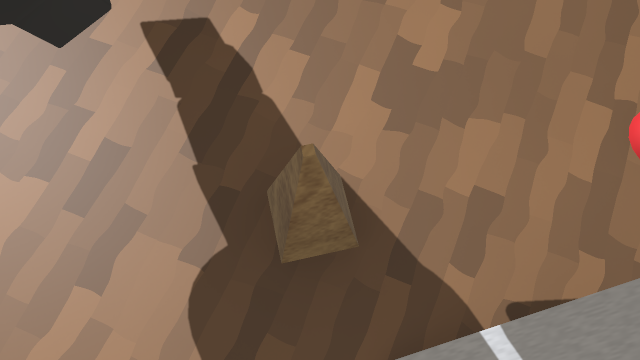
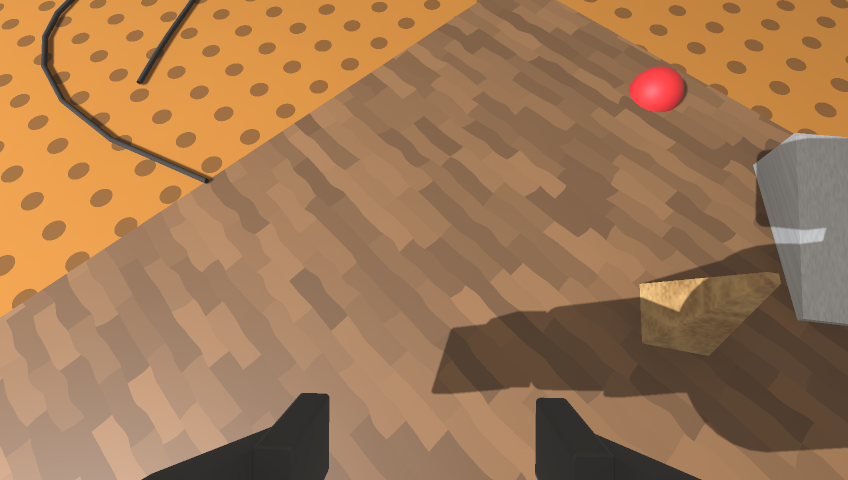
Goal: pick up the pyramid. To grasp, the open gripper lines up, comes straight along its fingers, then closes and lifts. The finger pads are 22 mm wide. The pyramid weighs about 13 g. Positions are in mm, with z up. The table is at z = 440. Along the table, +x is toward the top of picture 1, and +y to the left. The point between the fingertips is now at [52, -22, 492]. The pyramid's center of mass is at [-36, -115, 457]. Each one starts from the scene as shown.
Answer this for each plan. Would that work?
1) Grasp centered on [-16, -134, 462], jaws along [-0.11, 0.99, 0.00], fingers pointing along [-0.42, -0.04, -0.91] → No
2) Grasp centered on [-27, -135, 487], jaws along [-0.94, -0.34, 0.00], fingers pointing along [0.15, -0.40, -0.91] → No
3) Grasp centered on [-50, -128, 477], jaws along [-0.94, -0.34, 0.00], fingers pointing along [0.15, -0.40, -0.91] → Yes
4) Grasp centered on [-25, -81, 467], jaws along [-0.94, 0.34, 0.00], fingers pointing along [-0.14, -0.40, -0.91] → No
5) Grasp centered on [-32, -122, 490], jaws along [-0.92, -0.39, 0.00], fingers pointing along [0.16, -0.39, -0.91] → Yes
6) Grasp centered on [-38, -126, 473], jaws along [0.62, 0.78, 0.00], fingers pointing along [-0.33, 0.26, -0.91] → Yes
